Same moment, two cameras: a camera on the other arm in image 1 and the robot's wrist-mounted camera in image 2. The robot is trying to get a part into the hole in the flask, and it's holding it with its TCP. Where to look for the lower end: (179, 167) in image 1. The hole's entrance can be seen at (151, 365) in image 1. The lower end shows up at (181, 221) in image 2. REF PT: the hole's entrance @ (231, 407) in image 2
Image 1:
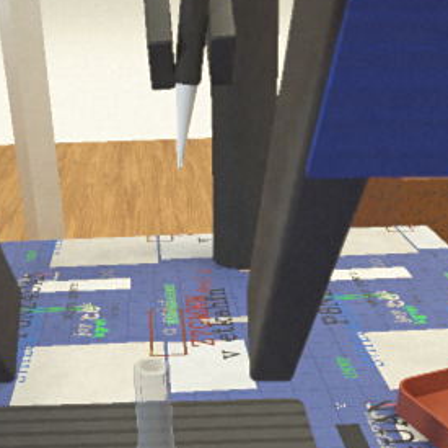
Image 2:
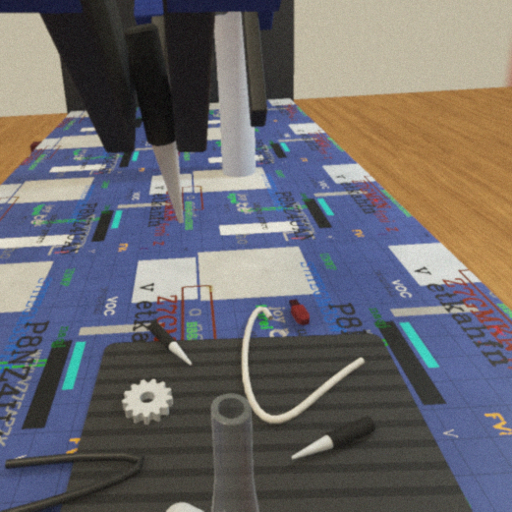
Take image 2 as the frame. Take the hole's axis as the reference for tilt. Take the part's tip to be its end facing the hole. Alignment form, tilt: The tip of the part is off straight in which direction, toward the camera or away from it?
The tip is off straight by 4° away from the camera.

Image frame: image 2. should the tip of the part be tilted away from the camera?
no

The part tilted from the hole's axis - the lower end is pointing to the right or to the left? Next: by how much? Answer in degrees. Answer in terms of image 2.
right, 7°

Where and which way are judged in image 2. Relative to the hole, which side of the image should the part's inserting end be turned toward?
Left

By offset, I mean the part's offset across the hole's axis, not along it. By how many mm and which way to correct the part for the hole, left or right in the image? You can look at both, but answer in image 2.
15.1 mm right

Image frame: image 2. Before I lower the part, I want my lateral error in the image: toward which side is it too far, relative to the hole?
The left.

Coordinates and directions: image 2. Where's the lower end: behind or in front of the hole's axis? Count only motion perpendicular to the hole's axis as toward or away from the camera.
in front

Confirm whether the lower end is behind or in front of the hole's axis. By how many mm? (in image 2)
in front, 4.6 mm
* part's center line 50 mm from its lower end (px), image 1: (192, 28)
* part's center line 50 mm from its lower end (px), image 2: (151, 84)
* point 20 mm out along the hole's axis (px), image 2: (229, 368)
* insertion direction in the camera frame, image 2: [0.06, 0.95, 0.31]
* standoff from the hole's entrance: 87.5 mm
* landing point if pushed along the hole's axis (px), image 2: (194, 418)
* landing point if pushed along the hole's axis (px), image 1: (184, 359)

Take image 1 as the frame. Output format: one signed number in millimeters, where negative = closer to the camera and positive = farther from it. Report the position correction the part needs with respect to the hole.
-4.6

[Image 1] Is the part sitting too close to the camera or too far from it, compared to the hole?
Too far
